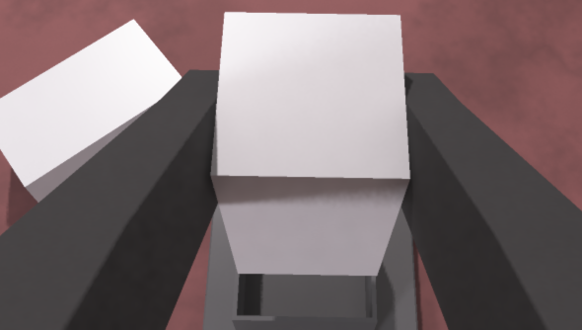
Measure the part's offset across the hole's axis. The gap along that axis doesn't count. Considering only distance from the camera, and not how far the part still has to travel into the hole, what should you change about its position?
Move it closer to the camera
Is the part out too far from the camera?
Yes
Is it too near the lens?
No
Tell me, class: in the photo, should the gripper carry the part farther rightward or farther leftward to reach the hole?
It should carry it farther leftward.
